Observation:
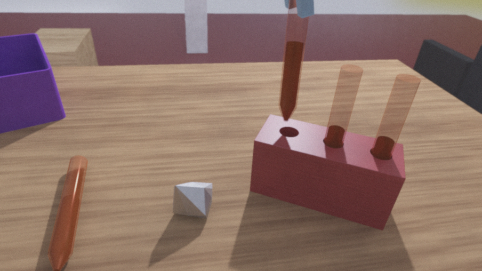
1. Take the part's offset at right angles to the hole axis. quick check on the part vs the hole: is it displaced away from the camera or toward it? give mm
away from the camera, 3.3 mm
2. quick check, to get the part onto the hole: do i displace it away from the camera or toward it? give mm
toward the camera, 3.3 mm
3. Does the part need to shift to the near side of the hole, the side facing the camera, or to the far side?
near
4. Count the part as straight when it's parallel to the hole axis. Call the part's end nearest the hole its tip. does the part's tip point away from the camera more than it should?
no
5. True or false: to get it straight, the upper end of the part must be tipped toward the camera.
True
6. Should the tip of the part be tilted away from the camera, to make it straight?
Yes
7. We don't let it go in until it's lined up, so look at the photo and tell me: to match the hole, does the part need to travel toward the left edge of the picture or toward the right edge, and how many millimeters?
Toward the right edge, 4.0 mm
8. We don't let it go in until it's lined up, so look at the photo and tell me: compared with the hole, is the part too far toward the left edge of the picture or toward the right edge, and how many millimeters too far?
Toward the left edge, 4.0 mm
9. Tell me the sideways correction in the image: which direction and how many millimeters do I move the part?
Right, 4.0 mm
